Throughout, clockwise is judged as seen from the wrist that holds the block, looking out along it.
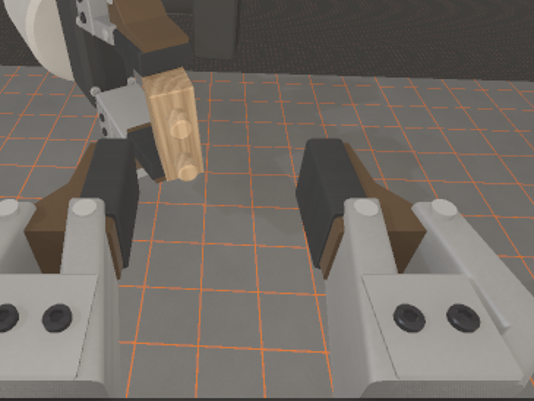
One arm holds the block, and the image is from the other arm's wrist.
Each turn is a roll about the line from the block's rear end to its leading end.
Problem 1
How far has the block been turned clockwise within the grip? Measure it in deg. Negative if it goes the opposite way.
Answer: 6
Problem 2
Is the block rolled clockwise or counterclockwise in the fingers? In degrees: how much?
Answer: Clockwise, 6°
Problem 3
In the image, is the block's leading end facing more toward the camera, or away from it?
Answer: Toward
